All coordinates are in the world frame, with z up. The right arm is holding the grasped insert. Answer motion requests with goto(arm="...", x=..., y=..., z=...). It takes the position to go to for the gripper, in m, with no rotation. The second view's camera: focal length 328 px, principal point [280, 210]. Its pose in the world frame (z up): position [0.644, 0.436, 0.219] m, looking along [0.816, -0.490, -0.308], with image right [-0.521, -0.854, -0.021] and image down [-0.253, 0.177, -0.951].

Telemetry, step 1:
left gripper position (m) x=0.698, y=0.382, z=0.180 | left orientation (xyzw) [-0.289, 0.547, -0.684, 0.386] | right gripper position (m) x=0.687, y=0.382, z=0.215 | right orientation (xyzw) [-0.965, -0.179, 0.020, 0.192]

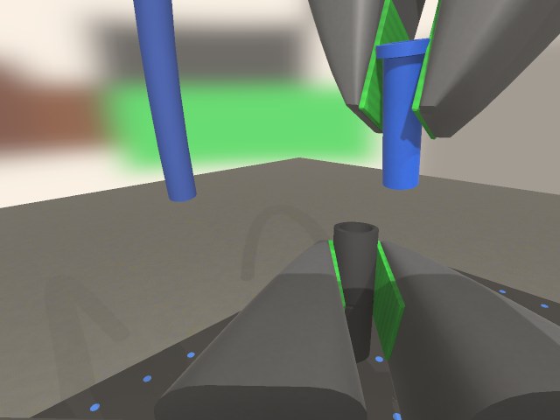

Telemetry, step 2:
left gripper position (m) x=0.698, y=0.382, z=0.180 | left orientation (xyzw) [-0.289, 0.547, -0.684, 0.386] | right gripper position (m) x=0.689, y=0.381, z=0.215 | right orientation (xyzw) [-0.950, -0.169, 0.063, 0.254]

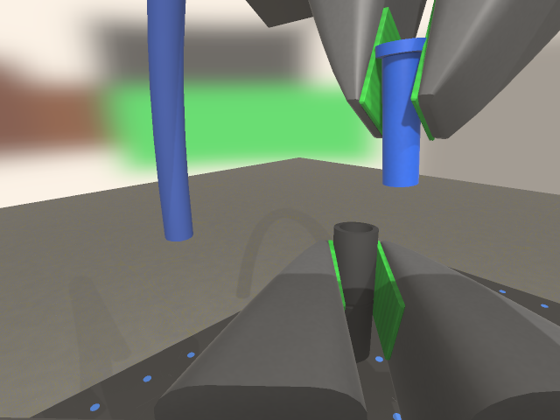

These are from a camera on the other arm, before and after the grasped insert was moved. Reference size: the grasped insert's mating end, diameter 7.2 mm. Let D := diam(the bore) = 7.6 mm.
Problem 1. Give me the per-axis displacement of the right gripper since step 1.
x=0.002, y=-0.001, z=0.000
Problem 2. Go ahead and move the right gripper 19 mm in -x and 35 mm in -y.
goto(arm="right", x=0.670, y=0.346, z=0.215)
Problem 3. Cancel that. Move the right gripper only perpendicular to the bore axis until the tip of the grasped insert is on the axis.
goto(arm="right", x=0.697, y=0.385, z=0.215)
